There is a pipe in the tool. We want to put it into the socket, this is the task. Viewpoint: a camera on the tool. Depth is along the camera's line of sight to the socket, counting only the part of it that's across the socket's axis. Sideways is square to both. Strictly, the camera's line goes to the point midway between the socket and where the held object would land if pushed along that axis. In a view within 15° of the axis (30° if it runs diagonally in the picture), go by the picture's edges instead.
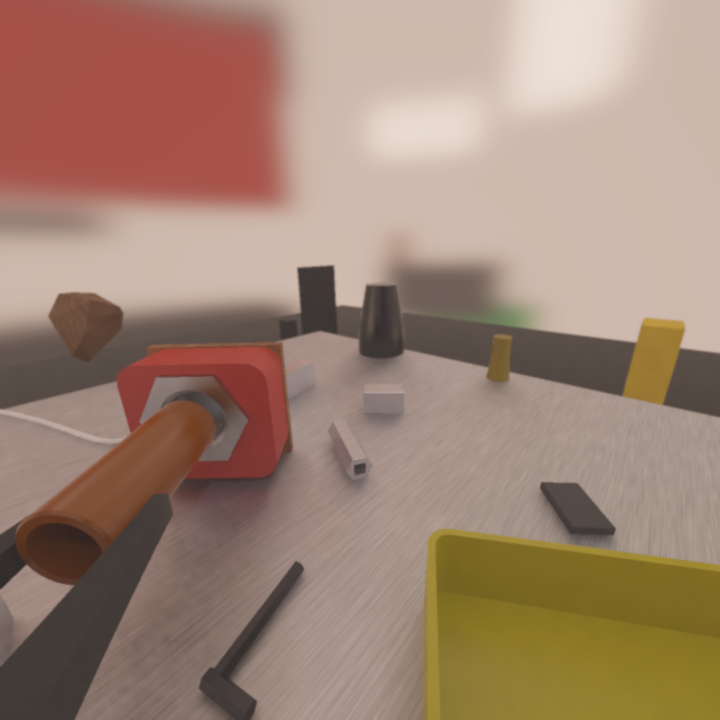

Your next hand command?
It's lined up and straight, so guide it straight in.

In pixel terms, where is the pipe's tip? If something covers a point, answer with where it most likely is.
(186, 426)

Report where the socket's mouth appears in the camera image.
(193, 421)

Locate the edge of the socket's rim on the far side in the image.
(176, 438)

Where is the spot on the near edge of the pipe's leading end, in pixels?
(204, 408)

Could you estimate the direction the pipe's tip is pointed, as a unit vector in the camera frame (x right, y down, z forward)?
[-0.01, -0.32, 0.95]

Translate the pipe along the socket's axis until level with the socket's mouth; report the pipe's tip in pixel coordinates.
(192, 420)
